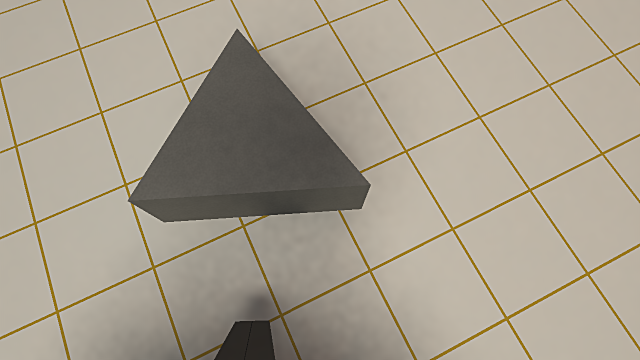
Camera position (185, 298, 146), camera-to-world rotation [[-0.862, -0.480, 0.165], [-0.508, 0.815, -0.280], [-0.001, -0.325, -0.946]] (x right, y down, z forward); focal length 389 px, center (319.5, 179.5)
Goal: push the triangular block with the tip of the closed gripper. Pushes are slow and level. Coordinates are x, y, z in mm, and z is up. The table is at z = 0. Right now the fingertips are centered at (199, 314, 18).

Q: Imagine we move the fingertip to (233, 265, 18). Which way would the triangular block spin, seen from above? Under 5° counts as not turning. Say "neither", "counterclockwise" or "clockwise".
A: neither
